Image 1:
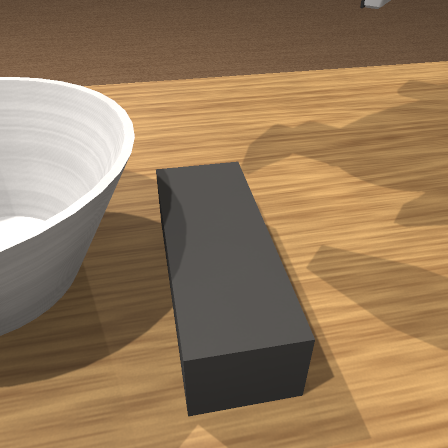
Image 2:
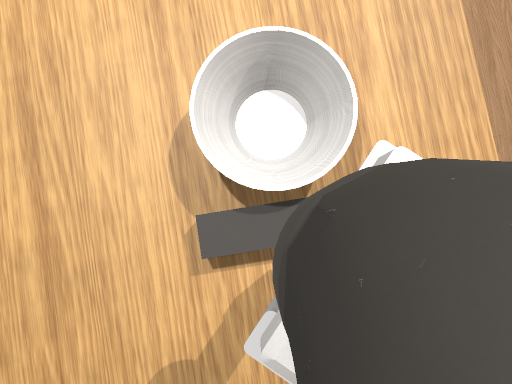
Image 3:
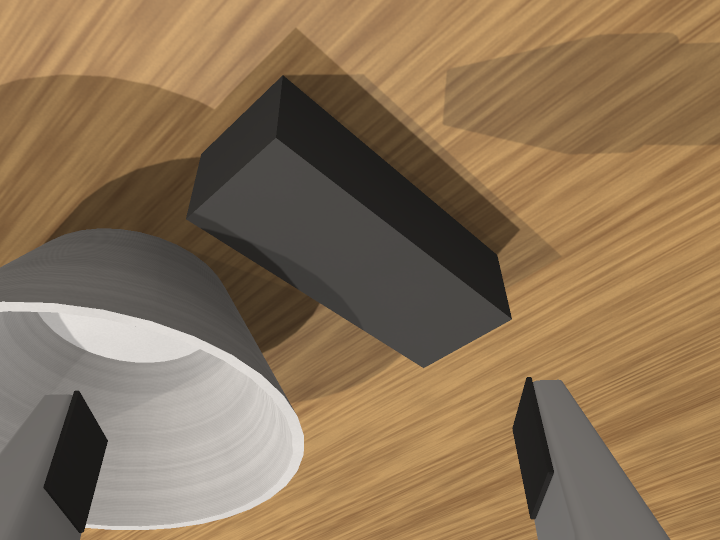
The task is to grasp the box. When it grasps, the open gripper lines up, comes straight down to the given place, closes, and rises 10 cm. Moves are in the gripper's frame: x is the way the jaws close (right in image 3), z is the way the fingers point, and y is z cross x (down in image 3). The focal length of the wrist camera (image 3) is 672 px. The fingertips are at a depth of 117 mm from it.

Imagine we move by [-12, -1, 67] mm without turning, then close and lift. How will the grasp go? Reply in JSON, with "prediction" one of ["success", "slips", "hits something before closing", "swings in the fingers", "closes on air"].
{"prediction": "closes on air"}
